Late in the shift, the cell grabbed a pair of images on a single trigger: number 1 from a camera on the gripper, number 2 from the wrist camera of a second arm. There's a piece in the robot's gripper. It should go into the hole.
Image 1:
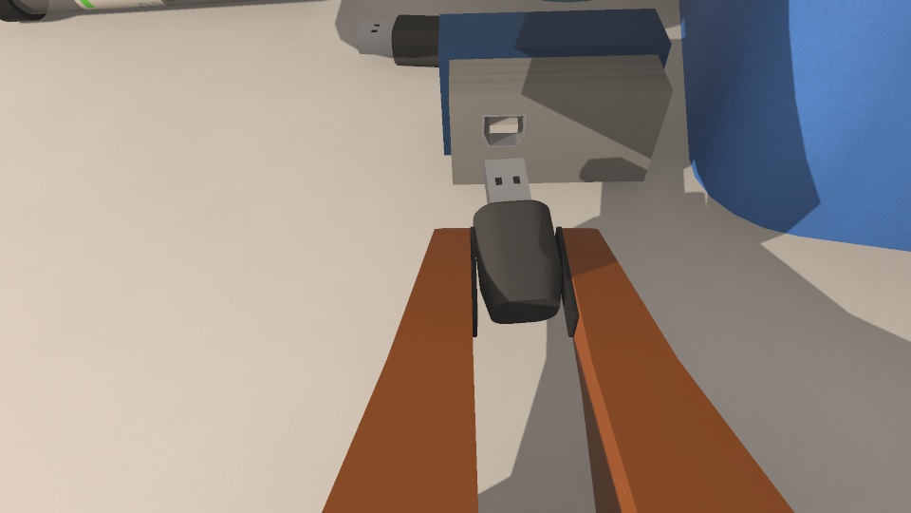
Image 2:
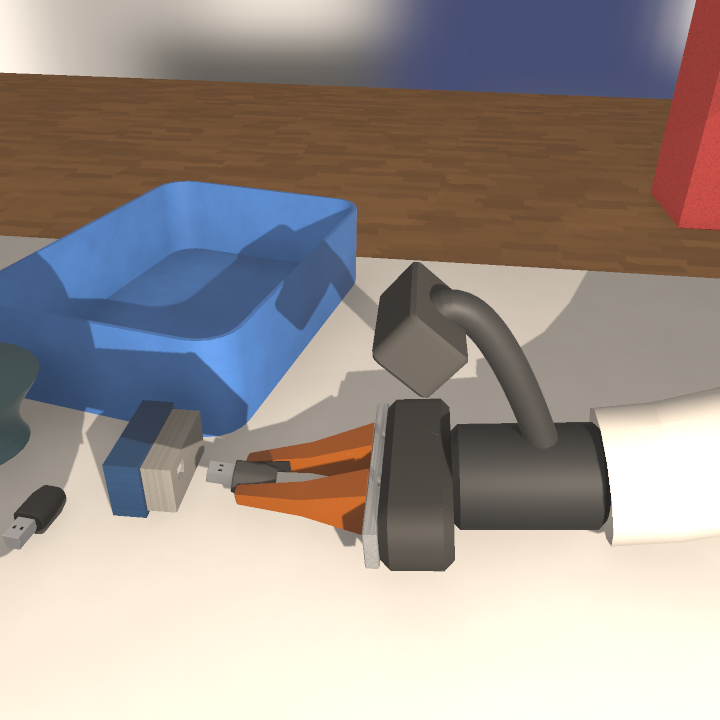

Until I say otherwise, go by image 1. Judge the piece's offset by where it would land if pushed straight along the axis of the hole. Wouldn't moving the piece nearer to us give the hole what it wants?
No
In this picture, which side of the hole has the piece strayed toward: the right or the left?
It has strayed toward the left.
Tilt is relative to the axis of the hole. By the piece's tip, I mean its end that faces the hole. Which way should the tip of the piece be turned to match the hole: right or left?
Right
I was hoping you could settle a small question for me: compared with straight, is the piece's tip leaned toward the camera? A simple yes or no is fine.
Yes
